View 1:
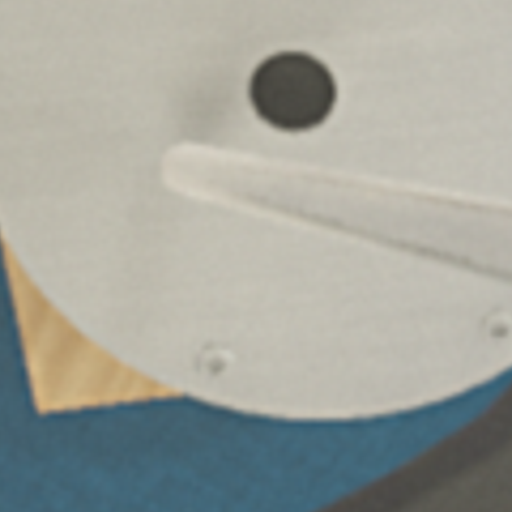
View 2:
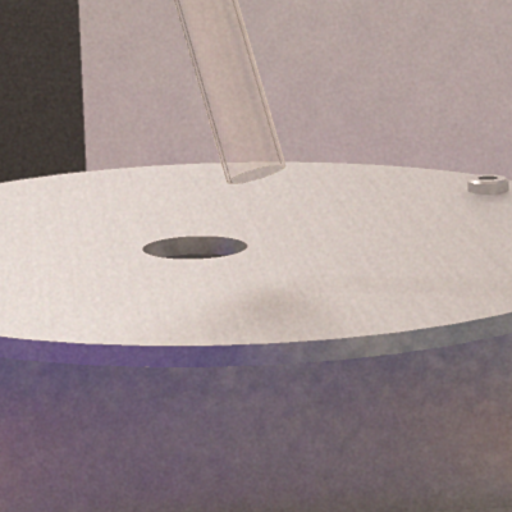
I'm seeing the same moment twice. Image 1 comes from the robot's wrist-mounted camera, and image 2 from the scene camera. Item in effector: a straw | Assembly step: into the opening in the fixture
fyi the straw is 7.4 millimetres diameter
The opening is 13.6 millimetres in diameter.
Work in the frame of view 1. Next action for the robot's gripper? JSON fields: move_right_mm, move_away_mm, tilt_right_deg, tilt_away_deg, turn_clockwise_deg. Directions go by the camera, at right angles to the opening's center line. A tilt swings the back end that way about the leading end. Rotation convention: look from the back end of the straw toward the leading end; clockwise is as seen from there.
{"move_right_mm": 12.3, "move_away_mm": -11.8, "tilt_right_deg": -16, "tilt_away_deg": 21, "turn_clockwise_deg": 0}
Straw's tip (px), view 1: (186,168)
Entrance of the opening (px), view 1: (292,92)
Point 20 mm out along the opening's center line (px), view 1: (285,132)
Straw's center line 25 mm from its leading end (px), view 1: (234,179)
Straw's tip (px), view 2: (256,174)
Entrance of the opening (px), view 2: (195,247)
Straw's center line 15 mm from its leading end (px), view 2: (222,56)
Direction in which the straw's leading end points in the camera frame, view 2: [0.28, 0.95, -0.11]
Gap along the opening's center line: 12.2 mm
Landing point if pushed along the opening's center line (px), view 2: (258,272)
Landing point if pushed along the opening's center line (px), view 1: (195,142)
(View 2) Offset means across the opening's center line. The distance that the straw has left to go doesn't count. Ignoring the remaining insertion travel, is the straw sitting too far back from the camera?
No.
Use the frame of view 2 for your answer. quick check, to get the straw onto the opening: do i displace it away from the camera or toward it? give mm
away from the camera, 15.1 mm
